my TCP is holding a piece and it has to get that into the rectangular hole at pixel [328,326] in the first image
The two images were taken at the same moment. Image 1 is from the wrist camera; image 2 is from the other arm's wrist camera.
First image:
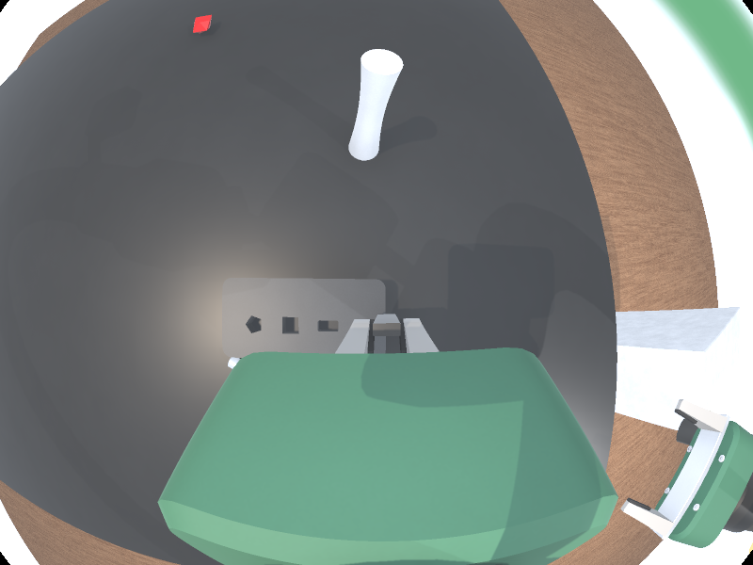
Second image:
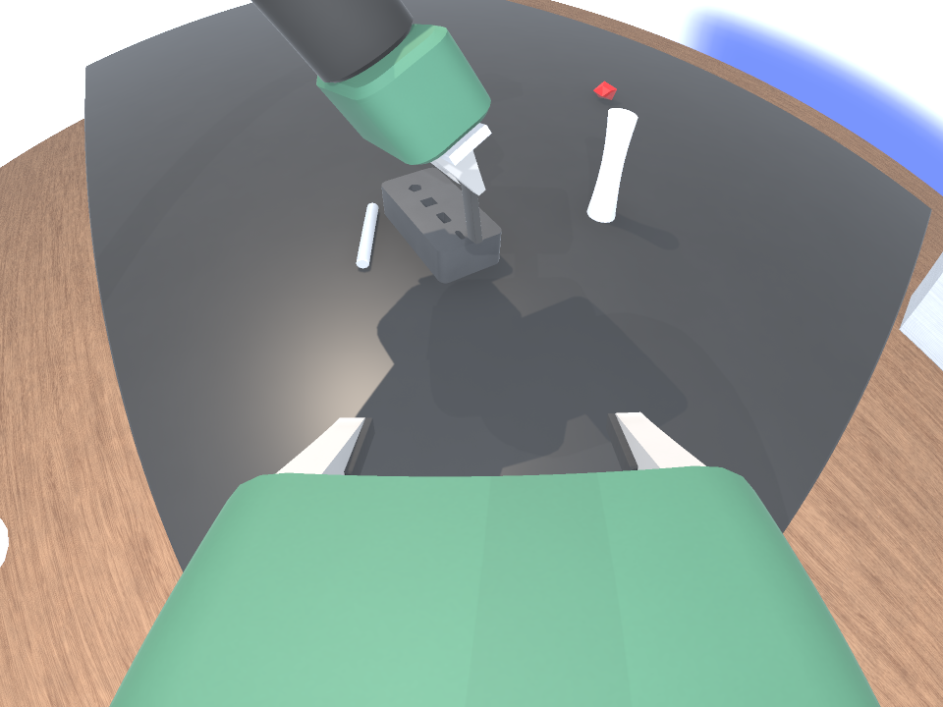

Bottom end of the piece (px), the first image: [386, 318]
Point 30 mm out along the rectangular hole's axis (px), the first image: [326, 330]
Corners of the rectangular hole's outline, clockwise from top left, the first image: [317, 320], [338, 320], [338, 331], [317, 331]
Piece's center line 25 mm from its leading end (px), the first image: [386, 322]
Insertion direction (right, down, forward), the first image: [-0.14, 0.09, 0.99]
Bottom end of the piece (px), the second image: [475, 239]
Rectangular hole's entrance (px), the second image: [443, 217]
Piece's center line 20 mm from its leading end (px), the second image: [472, 211]
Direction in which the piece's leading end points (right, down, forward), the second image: [0.10, 0.71, 0.70]
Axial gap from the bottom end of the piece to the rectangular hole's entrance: 2.3 mm
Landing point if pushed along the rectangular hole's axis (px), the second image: [475, 242]
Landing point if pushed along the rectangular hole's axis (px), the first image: [385, 318]
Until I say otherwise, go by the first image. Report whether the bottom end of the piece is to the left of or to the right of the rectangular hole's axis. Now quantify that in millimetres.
33.2 mm right
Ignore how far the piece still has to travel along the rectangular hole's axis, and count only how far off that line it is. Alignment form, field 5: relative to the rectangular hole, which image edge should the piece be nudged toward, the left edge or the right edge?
Left edge
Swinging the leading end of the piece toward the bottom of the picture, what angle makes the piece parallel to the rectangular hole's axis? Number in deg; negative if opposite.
2.1
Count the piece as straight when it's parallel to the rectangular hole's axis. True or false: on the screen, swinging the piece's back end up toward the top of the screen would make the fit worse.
False
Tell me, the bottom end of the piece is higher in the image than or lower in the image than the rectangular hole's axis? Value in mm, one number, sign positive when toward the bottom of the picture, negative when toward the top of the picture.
-4.4
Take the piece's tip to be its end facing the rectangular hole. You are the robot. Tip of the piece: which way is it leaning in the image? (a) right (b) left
a
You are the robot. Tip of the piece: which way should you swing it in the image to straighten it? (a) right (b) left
b
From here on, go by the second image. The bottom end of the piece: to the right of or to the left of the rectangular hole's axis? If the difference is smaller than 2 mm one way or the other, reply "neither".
Right
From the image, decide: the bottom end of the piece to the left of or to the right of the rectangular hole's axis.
Right
